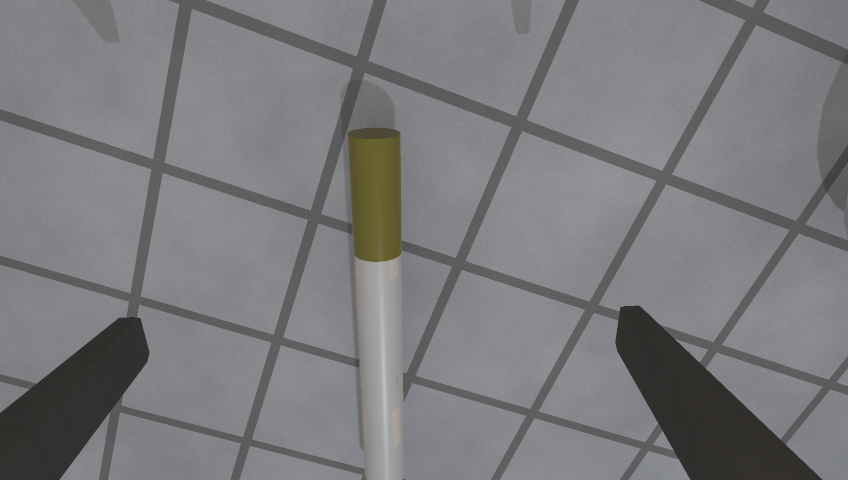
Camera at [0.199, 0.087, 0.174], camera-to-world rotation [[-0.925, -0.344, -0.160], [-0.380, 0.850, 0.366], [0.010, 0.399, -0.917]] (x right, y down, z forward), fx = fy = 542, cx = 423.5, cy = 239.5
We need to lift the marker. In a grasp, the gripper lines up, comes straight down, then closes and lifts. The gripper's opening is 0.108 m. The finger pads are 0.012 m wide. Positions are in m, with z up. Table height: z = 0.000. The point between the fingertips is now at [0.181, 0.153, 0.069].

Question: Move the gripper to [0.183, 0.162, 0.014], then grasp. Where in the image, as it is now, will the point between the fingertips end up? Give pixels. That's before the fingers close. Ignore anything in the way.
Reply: [376, 257]

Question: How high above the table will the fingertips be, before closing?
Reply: 0.014 m

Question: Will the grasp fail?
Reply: Yes

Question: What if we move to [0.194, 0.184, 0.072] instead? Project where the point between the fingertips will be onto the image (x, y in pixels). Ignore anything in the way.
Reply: [284, 421]

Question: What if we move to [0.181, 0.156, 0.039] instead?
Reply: [384, 281]

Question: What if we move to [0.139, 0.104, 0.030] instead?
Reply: [596, 159]

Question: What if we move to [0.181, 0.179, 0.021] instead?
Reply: [362, 312]

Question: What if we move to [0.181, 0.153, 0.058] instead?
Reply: [384, 307]

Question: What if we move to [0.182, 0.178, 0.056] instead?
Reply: [347, 375]

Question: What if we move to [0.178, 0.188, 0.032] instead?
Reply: [355, 356]
